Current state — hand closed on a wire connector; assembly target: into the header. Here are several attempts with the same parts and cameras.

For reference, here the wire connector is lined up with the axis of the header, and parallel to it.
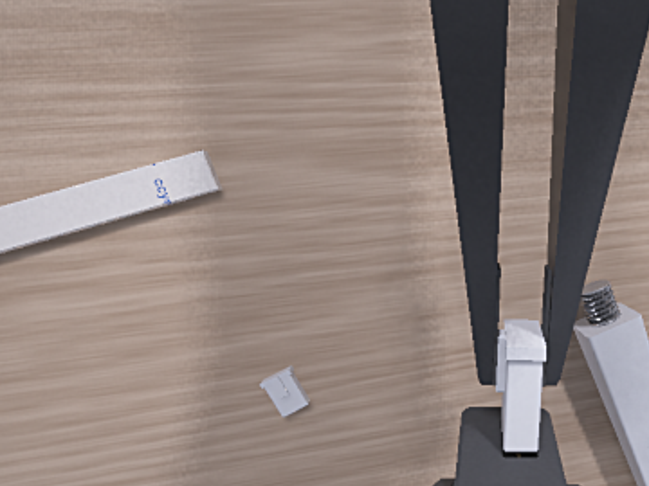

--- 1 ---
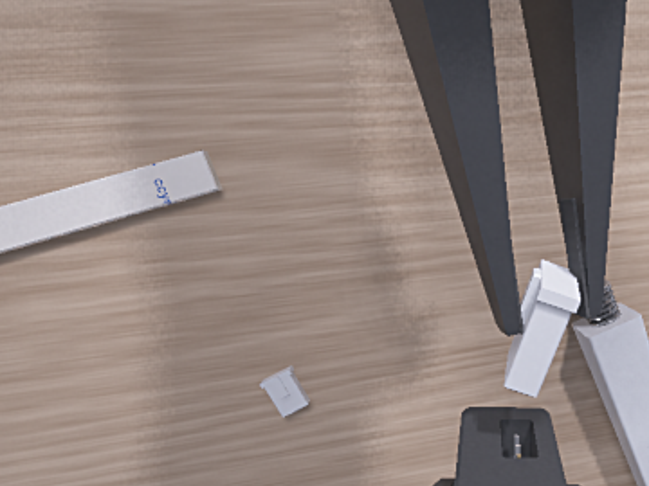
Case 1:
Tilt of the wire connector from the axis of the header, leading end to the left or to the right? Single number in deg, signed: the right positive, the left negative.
-16.9

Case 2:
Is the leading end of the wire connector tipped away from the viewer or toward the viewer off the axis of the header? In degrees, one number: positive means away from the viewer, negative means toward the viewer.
6.0

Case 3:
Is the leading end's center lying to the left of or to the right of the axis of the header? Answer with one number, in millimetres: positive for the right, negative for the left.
0.0

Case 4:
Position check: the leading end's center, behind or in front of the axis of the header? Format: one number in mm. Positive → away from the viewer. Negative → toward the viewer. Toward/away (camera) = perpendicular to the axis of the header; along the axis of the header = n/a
0.1

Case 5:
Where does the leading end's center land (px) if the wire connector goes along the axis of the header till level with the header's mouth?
(518, 437)

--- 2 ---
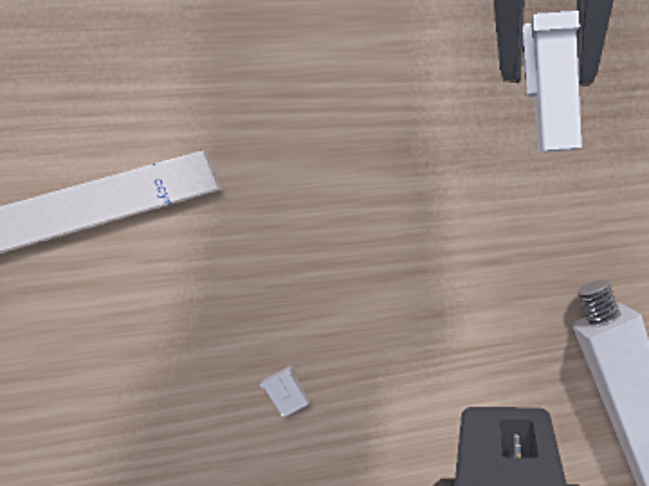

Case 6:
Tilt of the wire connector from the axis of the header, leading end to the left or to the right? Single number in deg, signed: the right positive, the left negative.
6.8

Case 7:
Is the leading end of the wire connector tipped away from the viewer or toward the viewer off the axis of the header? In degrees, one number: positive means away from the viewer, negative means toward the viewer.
1.2

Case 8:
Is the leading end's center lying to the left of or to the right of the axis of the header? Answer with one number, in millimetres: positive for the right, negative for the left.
3.8

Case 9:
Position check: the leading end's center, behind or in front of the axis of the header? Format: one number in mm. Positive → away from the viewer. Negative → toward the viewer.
0.3

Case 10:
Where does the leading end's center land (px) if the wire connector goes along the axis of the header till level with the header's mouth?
(540, 437)

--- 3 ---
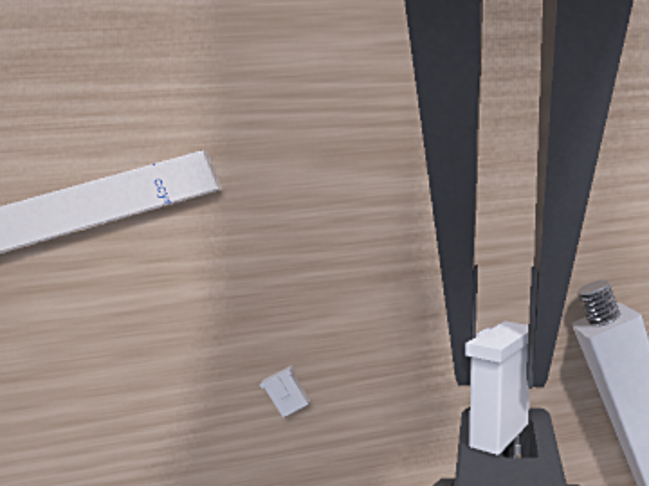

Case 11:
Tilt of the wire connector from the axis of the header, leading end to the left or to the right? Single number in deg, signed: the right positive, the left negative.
0.5

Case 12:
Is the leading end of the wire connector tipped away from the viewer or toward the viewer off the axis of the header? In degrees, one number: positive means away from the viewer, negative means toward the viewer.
-1.2

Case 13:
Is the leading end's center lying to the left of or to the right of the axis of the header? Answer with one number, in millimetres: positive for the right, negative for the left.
-3.1

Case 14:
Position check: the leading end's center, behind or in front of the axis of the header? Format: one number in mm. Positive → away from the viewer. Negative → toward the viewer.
-0.1

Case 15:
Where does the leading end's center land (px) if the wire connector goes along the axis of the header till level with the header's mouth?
(499, 436)

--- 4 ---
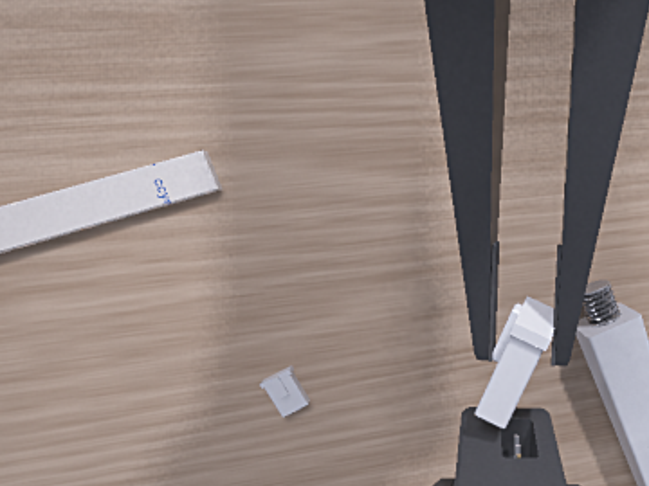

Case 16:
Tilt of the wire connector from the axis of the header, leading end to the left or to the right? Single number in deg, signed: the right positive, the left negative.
-20.4

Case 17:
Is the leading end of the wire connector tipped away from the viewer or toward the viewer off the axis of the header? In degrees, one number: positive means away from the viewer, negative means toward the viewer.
5.8

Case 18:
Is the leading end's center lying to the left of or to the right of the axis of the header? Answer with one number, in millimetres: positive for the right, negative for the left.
-4.0

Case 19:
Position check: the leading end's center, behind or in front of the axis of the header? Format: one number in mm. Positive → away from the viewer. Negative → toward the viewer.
1.9

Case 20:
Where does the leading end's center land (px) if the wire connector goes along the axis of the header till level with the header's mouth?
(495, 430)

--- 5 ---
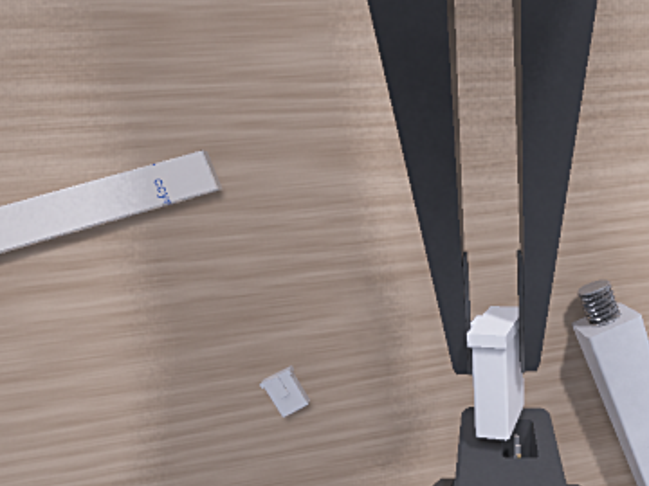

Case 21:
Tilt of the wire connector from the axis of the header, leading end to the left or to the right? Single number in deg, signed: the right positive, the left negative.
4.0

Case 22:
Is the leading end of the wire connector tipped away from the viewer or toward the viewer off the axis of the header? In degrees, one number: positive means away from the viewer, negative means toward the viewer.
1.4

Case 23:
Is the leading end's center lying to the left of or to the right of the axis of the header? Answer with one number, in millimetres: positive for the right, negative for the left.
-3.0

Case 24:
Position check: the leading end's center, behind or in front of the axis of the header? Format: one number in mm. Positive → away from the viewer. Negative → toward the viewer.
-0.2

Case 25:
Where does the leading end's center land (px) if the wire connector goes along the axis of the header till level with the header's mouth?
(500, 437)

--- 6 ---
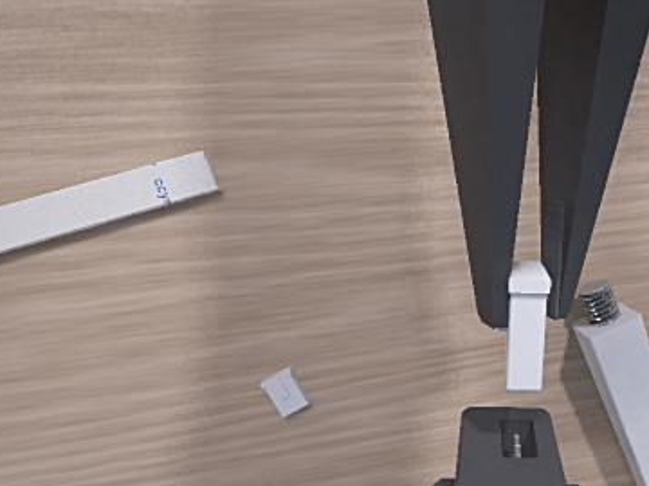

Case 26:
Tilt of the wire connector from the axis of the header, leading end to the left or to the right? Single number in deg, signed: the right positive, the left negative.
0.0

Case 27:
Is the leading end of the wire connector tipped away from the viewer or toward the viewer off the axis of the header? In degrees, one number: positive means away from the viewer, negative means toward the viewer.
0.0

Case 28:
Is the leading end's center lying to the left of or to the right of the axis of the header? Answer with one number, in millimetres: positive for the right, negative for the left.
0.0

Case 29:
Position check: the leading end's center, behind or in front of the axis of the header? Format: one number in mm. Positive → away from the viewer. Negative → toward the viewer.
0.0

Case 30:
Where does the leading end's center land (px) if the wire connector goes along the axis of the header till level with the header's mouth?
(518, 437)

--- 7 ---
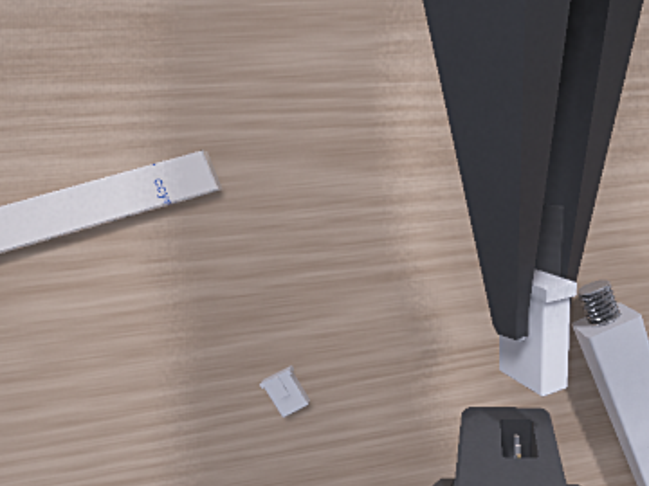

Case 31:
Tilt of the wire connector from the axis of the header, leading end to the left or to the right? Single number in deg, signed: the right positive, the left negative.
2.1

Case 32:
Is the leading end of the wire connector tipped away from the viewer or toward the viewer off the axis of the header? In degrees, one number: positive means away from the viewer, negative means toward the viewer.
2.4

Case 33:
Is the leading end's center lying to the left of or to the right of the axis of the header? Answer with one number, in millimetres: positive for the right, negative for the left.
1.8

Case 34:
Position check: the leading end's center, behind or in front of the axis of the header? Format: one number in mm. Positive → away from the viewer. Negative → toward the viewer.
1.0

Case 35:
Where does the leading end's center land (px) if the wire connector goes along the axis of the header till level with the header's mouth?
(528, 435)
